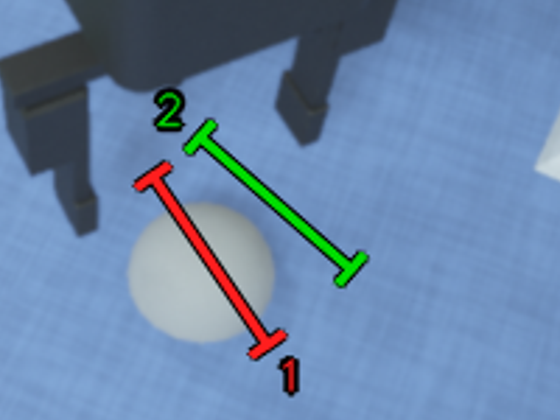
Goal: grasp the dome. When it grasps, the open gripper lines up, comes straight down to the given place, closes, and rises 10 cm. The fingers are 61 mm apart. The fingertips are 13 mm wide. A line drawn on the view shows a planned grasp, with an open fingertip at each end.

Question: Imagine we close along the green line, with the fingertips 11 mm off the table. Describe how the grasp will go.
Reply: The fingers miss it, and close on air.
